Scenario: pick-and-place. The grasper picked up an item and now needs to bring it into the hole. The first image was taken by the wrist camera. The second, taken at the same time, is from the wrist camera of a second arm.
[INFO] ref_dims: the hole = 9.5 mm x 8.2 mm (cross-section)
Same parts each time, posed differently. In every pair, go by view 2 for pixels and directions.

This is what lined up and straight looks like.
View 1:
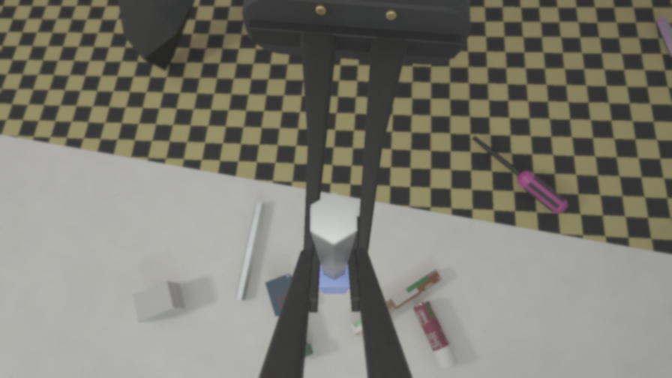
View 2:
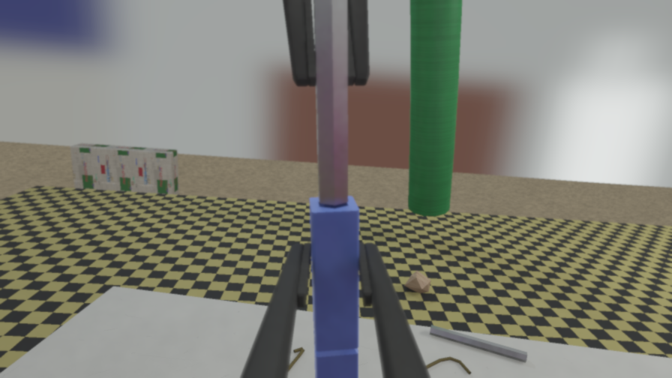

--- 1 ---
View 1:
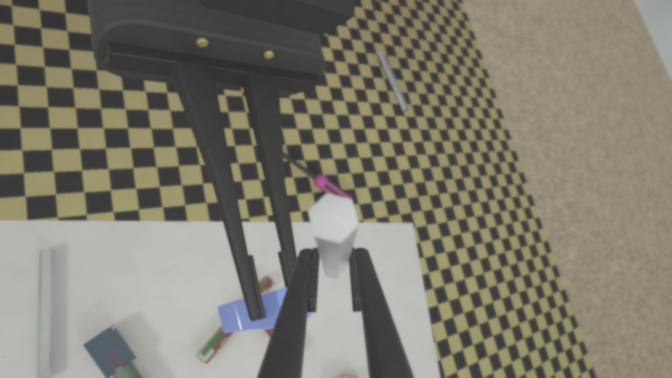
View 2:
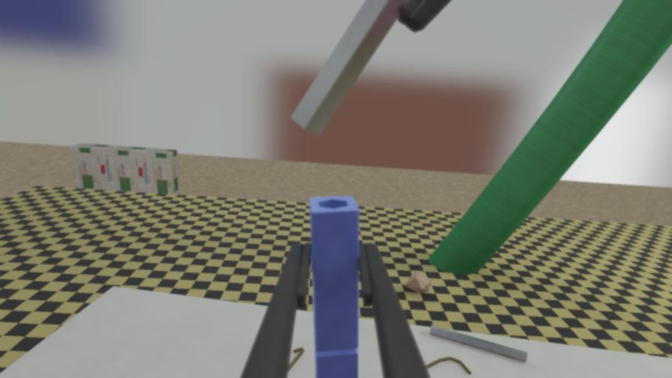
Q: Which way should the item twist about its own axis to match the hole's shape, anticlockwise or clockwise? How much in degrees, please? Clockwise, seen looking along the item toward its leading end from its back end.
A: 4 degrees anticlockwise
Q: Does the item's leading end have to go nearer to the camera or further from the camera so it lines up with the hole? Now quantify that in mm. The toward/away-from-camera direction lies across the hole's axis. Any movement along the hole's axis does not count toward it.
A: 10.1 mm further

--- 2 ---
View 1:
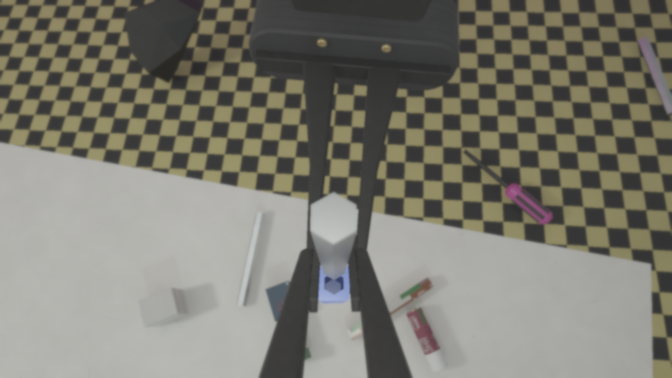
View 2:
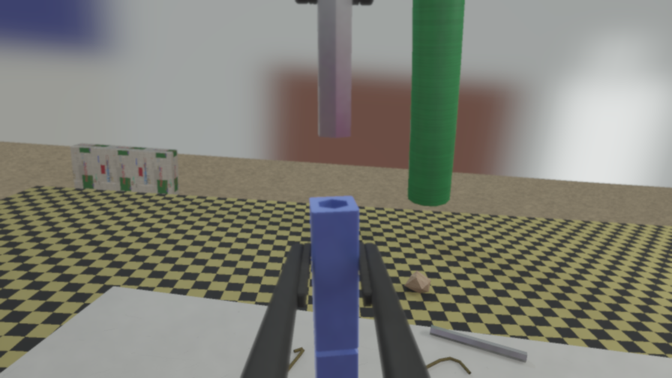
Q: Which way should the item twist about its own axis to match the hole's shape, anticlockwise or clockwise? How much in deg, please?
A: 1 degree anticlockwise
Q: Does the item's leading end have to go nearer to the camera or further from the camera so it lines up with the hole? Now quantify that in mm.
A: 4.5 mm further
